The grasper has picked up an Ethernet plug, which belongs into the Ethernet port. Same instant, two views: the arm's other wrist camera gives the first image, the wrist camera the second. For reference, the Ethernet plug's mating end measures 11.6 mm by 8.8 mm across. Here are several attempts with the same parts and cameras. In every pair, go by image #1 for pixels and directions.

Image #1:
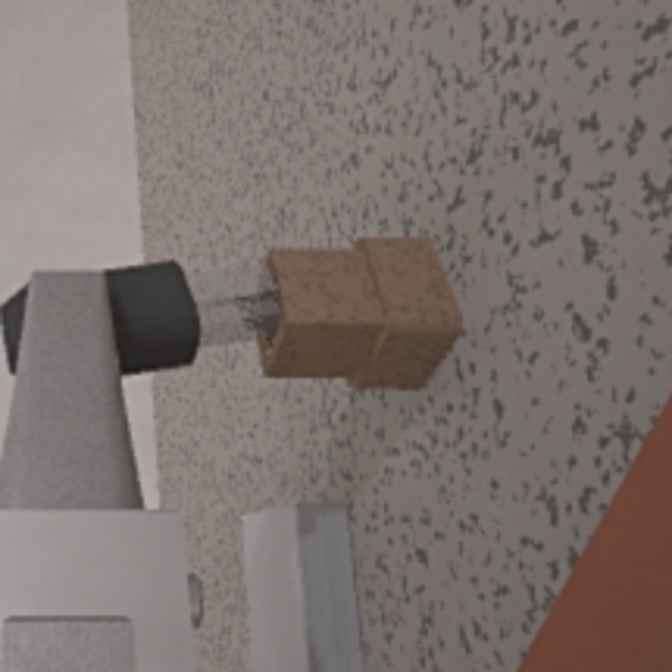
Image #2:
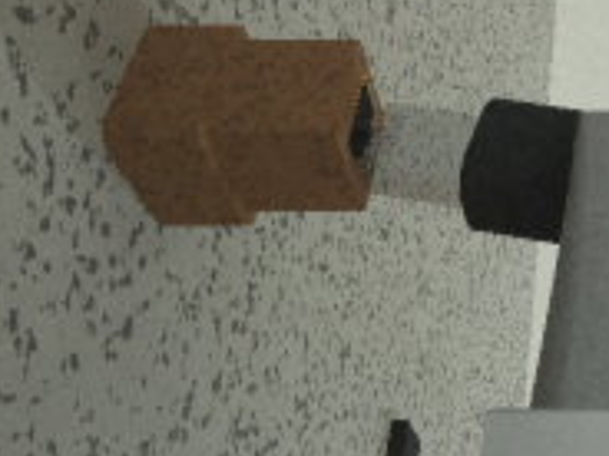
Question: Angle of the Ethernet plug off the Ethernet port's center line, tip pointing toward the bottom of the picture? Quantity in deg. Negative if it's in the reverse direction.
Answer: -9

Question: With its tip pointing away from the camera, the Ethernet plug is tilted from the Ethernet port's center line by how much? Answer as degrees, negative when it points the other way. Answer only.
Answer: 7

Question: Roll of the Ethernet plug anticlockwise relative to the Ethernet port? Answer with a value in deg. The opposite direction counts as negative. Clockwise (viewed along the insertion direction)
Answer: 0
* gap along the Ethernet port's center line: 1.2 mm

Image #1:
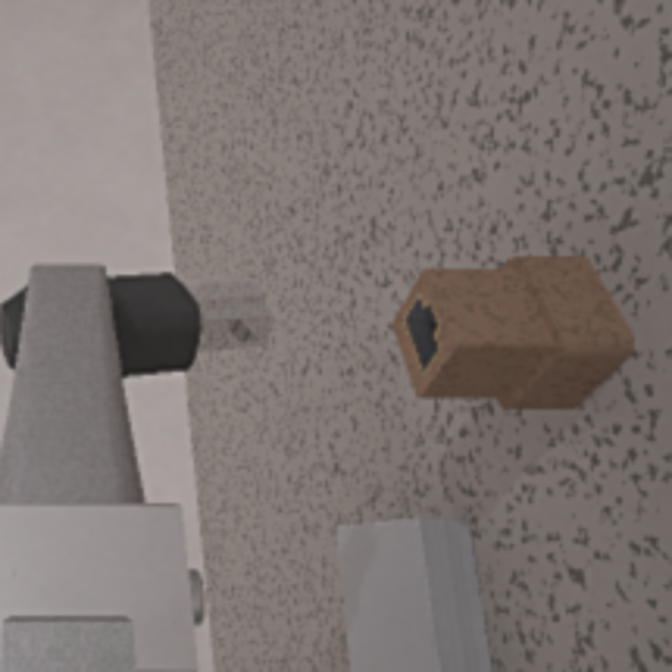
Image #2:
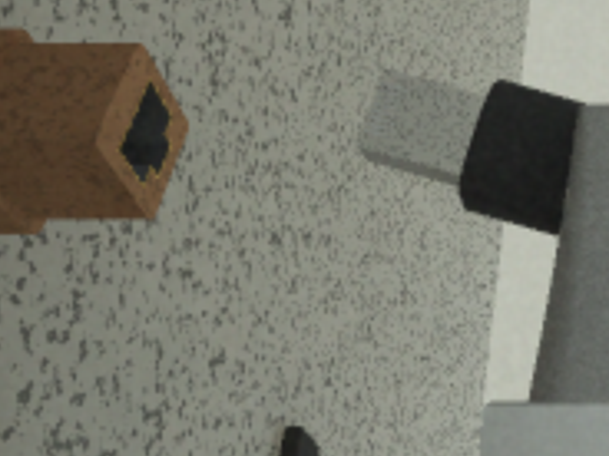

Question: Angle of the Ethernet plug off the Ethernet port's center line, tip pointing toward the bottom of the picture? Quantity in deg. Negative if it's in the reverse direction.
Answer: -5

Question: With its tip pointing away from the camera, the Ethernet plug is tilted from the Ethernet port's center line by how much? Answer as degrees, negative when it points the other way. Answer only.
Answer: 15

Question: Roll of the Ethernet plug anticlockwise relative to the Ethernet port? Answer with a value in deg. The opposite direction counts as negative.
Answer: 21
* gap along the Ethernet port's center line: 29.6 mm

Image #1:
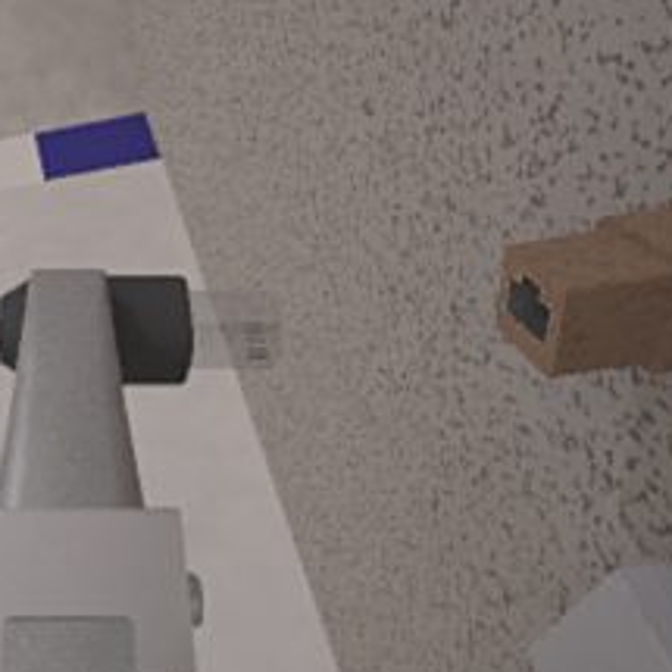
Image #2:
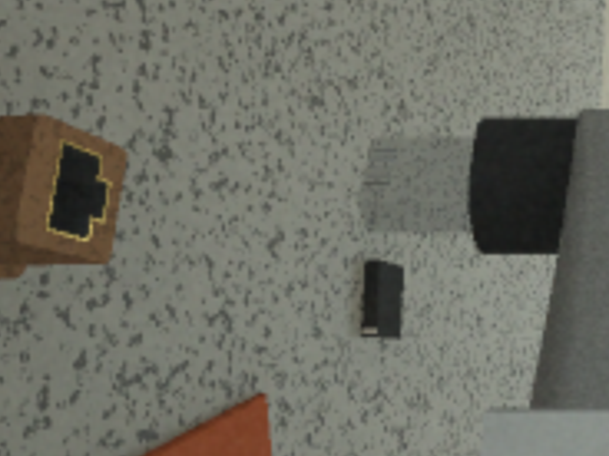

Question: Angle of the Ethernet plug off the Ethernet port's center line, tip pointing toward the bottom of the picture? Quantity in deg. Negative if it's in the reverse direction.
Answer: 9

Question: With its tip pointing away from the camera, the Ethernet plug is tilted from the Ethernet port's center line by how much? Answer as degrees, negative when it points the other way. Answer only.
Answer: 5

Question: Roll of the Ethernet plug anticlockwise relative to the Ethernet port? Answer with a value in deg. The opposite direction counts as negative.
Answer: -26
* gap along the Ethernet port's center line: 42.2 mm

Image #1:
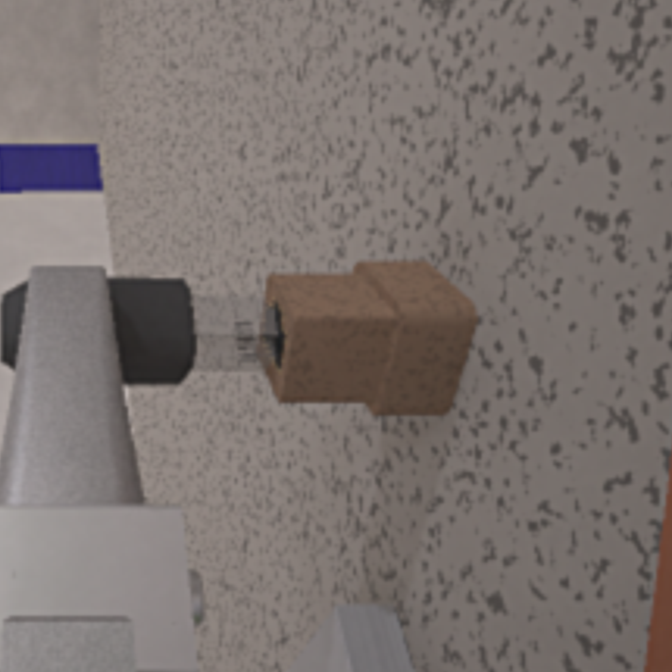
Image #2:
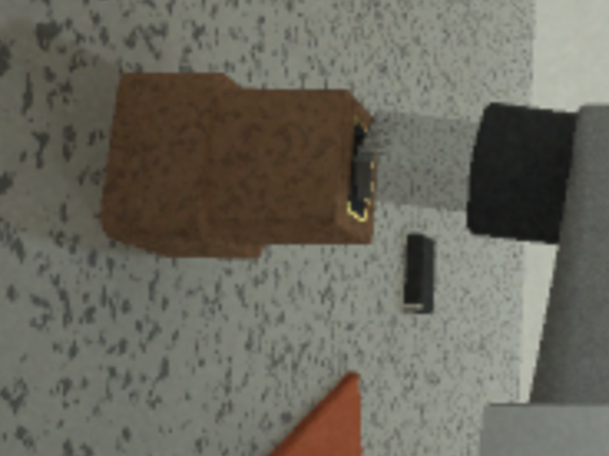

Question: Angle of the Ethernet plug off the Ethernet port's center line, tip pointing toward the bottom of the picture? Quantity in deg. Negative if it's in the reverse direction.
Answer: 1

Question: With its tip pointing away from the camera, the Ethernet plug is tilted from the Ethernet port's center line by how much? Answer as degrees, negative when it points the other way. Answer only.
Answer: 7

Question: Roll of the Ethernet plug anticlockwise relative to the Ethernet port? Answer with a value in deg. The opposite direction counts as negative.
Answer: -38
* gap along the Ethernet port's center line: 0.9 mm

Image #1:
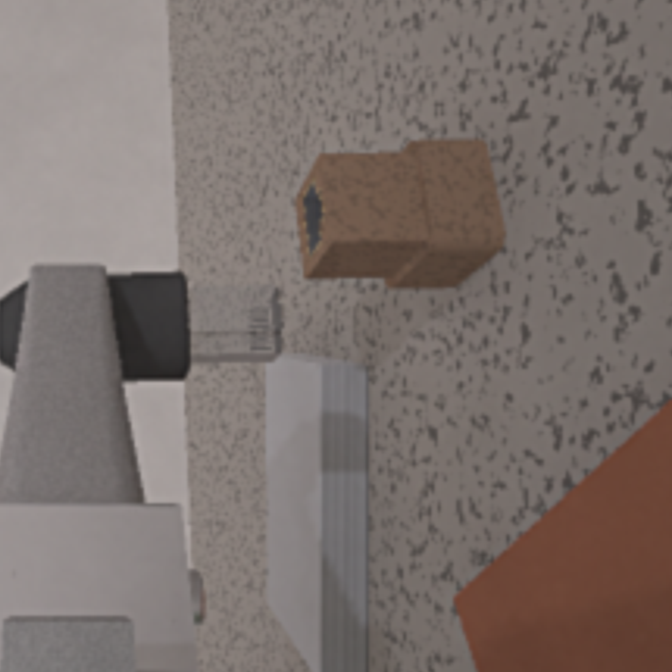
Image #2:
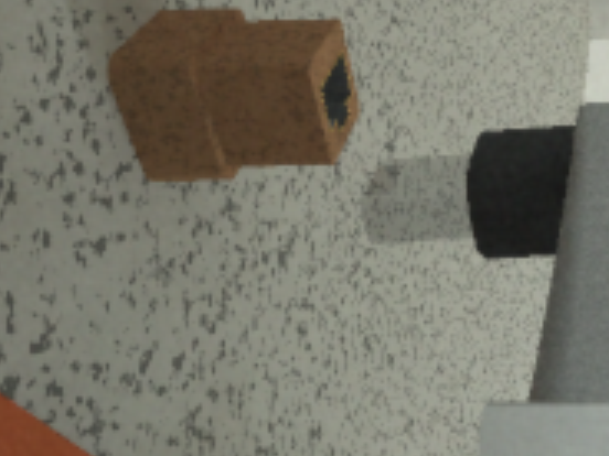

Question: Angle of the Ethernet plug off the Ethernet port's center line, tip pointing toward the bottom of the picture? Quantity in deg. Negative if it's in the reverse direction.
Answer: -1

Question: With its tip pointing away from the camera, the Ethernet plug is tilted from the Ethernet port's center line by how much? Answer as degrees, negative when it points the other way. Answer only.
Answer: -3

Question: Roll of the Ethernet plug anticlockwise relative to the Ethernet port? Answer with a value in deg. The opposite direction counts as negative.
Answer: -3
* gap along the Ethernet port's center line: 10.0 mm

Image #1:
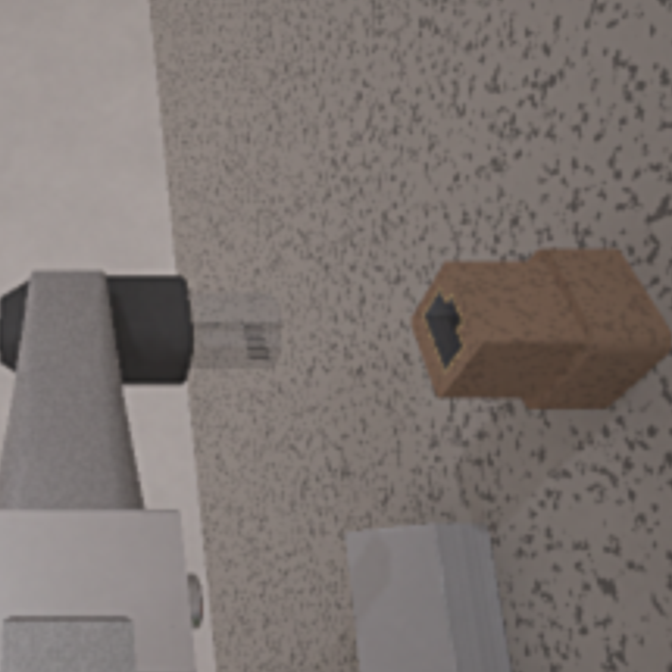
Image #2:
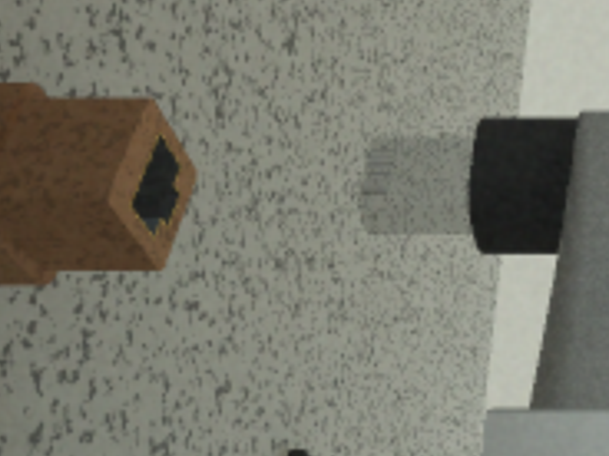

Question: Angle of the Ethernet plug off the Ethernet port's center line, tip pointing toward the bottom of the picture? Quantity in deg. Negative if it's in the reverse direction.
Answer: 0

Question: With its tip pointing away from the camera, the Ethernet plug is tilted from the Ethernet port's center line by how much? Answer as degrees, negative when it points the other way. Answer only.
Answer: 0

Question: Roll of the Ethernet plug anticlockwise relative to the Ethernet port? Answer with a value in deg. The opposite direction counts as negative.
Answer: 0
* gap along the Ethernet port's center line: 28.9 mm
